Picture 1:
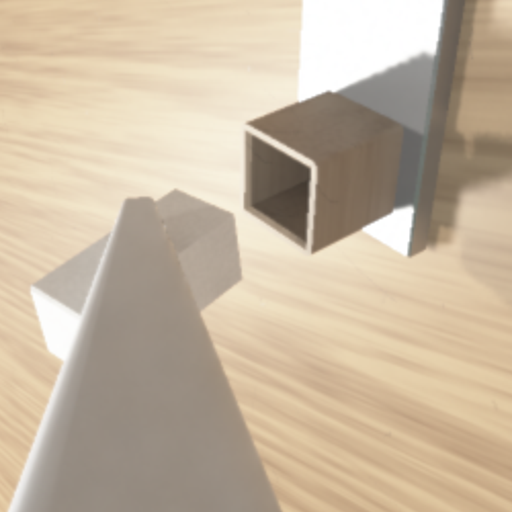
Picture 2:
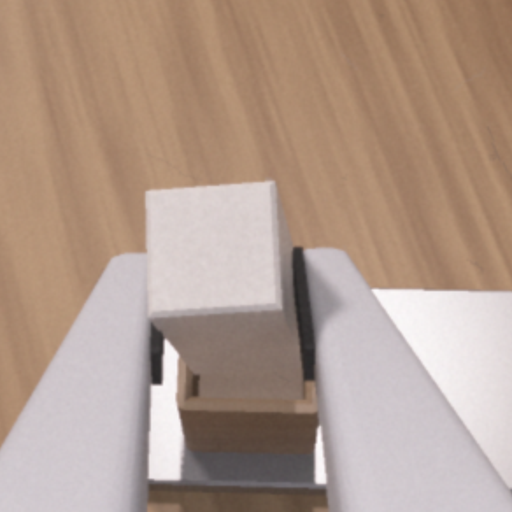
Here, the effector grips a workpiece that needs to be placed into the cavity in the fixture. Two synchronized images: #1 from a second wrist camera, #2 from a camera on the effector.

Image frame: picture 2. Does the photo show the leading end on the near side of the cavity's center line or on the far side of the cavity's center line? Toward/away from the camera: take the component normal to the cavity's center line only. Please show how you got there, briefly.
Picture 2: leading end at (246, 318), cavity at (250, 342)
Picture 1: leading end at (211, 232), cavity at (275, 189)
Let g be the gap along the axis, d the offset away from picture 2's camera, and s the offset to the right in picture 2
s ≈ -0.3 mm
In picture 2 it looks 3.3 mm out along the axis: 0.34 g + 0.94 d = 3.3
In picture 1 it looks 13.9 mm out along the axis: 0.82 g + 0.46 d - 0.34 s = 13.9
Solving: g = 18.6 mm, d = -3.2 mm
=> near side
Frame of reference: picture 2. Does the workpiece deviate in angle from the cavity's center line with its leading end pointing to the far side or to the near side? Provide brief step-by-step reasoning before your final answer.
If it were straight, the workpiece would be seen about 21° from end-on
It's seen about 14° from end-on
Its back end leans 21 - 14 = 7° to the near side, so its leading end points to the far side
=> far side
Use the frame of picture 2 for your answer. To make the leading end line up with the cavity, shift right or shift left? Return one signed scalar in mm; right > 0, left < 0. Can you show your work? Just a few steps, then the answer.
Leading end at (246, 318), cavity at (250, 342)
Gap along the axis ≈ 18.7 mm
Pushed straight in, it lands at (248, 363)
Its miss has a component of 2.1 px left
Scale that way ≈ 6.68 px/mm
Offset = 2.1 / 6.68 = 0.3 mm
=> 0.3
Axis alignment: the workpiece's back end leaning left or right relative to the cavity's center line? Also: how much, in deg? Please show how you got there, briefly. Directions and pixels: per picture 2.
Leading end at (246, 318)
30 mm back along its center line: (218, 260)
If it were straight, that would be at (242, 224)
The difference has a component of 25.6 px left
At about 8.69 px/mm, that's 25.6 / 8.69 = 2.9 mm
Its back end leans asin(2.9 / 30) = 6° that way, so its leading end points right
=> left, 6°
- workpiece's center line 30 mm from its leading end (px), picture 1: (90, 319)
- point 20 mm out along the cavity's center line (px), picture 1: (194, 226)
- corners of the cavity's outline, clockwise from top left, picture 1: (248, 135), (307, 169), (303, 244), (246, 207)
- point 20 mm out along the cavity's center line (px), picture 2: (247, 292)
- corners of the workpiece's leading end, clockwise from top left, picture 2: (196, 273), (293, 266), (299, 364), (199, 370)
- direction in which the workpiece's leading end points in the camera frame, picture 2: [0.12, 0.28, 0.95]
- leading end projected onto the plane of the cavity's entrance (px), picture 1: (287, 197)
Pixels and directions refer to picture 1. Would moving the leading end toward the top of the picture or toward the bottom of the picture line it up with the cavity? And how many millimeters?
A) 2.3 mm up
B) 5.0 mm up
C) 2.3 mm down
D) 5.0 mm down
A
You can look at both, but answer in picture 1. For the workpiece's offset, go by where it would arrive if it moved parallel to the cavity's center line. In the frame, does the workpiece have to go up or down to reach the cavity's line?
It has to go up in the frame.
